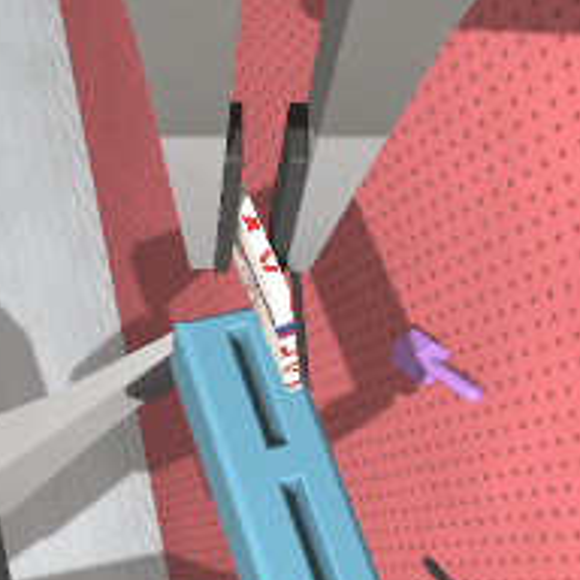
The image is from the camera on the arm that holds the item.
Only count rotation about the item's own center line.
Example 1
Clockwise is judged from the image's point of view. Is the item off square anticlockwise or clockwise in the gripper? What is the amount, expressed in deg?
Anticlockwise, 20°
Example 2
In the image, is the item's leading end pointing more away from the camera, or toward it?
Away
